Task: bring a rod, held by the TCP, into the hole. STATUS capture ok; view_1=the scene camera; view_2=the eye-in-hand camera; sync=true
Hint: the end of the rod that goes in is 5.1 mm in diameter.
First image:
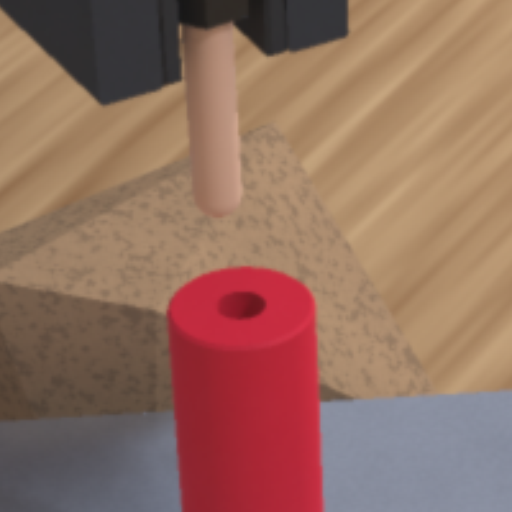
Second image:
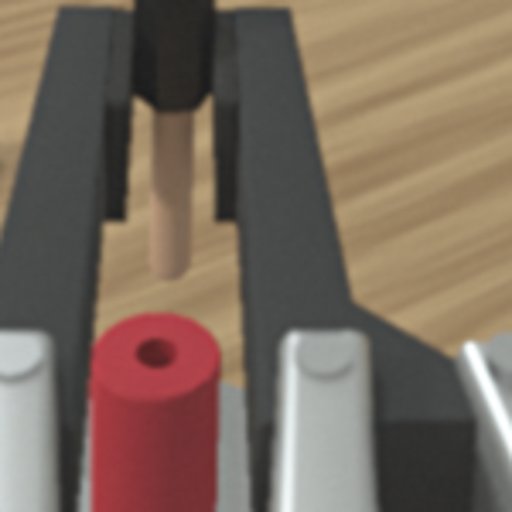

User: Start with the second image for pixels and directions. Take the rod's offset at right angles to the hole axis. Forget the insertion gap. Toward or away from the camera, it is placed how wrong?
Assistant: Too much toward the camera

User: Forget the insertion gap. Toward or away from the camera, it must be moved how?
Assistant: Away from the camera

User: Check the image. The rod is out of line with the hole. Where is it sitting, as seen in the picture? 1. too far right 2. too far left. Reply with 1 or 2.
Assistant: 1

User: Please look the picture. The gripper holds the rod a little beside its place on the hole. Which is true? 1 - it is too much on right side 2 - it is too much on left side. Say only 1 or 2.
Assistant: 1
